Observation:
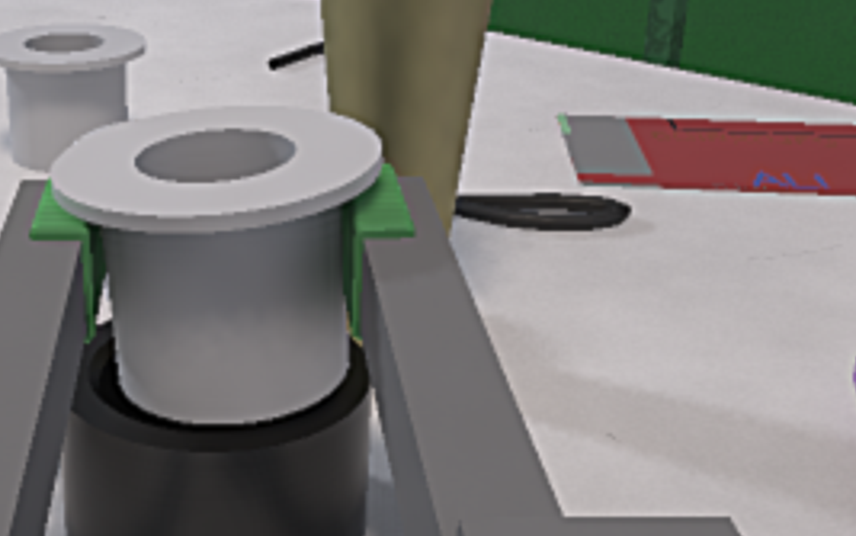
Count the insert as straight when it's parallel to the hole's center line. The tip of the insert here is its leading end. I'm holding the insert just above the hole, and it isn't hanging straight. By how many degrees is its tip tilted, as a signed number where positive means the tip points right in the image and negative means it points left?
4.3°

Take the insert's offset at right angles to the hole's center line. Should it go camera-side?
No.

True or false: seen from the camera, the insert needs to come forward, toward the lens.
False

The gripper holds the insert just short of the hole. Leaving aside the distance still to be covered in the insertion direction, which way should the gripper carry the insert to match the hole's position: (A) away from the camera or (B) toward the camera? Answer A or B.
A

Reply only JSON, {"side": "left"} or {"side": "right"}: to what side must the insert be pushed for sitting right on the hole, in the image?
{"side": "left"}

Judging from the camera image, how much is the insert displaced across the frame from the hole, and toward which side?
2.6 mm toward the right
